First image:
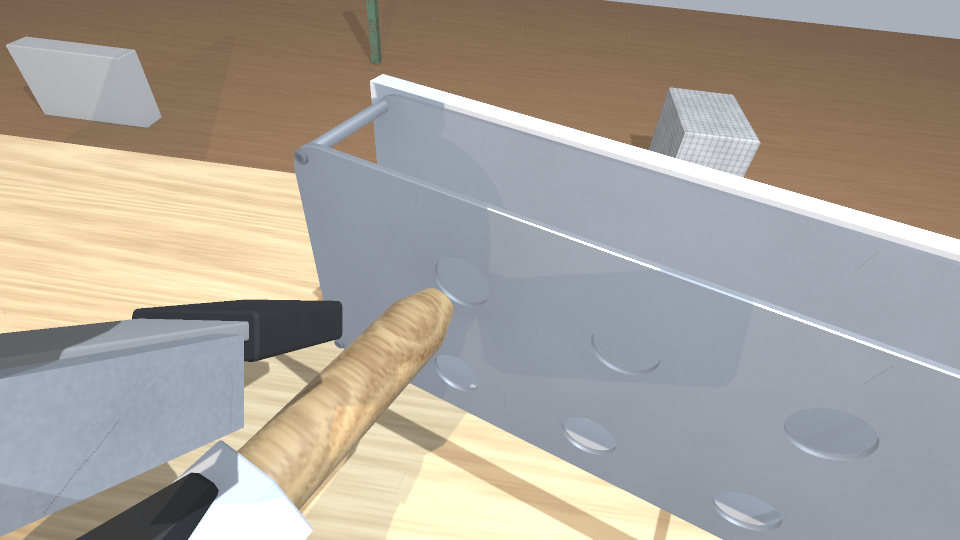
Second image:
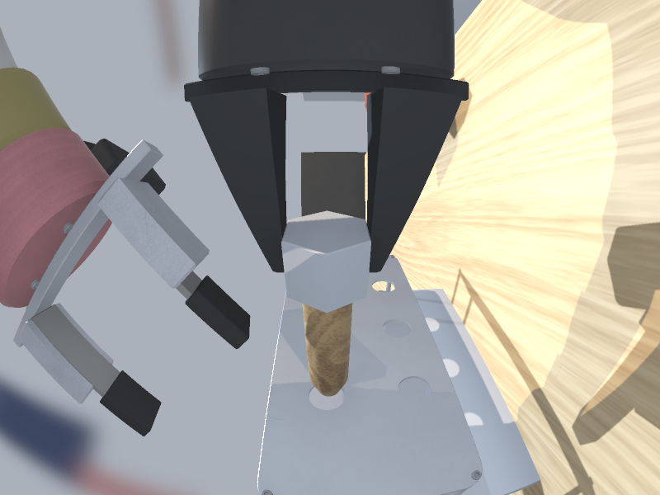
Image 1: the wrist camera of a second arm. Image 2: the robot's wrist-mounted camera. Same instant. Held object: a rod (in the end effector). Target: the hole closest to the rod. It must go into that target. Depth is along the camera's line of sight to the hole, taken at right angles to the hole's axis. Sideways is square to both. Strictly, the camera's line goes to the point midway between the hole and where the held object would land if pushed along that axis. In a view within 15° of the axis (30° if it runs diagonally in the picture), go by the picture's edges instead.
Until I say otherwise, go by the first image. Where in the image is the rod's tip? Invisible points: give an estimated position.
(438, 303)
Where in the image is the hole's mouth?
(461, 282)
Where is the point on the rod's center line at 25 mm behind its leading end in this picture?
(389, 354)
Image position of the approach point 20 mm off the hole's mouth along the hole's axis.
(429, 321)
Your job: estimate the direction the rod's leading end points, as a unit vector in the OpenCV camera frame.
[0.52, -0.55, 0.65]
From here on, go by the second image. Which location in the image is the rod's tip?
(328, 387)
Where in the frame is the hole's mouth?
(326, 395)
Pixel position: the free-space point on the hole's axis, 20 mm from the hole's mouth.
(326, 373)
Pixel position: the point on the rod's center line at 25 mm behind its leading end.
(328, 359)
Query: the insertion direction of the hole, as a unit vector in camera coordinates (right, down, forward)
[0.00, 0.90, 0.44]
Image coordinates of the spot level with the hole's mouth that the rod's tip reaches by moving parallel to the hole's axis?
(328, 398)
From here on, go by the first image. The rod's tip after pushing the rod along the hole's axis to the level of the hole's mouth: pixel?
(454, 282)
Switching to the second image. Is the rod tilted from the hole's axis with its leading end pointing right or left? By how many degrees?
0°
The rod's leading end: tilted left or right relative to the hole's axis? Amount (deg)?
0°
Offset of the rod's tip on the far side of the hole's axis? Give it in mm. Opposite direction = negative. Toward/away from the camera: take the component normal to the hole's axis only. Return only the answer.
-2.3
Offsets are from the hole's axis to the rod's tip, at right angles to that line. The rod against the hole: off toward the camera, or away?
toward the camera
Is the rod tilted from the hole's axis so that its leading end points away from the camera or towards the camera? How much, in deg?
4° away
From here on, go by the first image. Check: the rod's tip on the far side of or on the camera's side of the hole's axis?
far side
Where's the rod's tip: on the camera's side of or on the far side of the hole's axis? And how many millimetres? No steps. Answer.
2.0 mm to the far side
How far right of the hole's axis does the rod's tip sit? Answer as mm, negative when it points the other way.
-1.6
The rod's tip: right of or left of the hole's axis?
left
